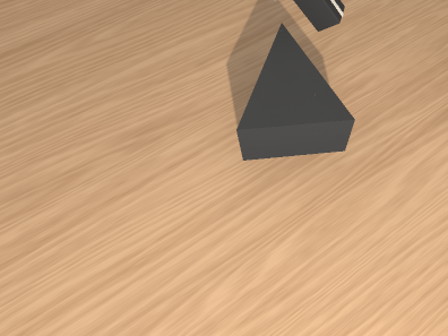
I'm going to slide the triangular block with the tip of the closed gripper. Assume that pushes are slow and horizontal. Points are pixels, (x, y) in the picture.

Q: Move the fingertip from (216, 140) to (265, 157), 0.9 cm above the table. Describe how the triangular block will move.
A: It slides, and turns counterclockwise by about 25° (seen from above).
